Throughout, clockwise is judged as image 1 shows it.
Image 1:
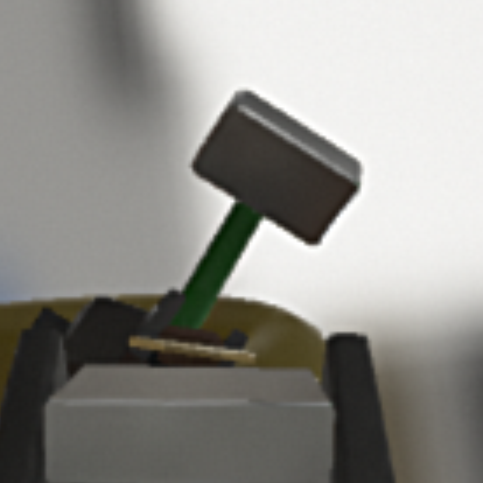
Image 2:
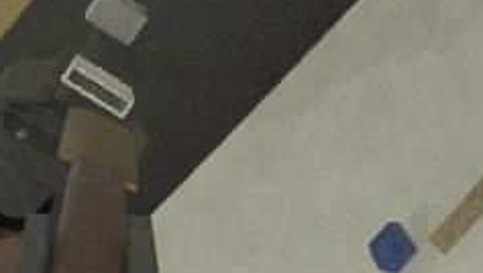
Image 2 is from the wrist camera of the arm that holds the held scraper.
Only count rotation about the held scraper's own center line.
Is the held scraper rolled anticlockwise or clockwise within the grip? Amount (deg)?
Anticlockwise, 25.0°
